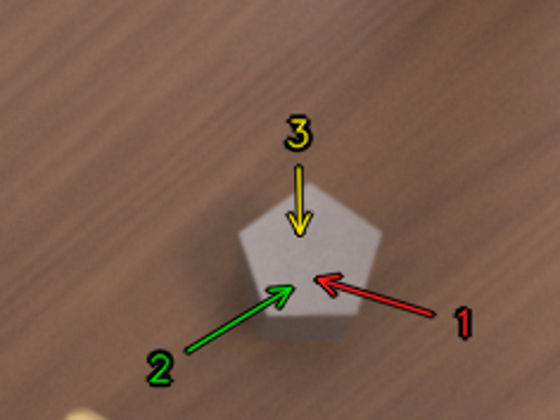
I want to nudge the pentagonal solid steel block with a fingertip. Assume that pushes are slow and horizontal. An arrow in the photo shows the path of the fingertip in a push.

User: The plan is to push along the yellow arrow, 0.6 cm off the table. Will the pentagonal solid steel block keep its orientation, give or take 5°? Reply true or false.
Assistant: true
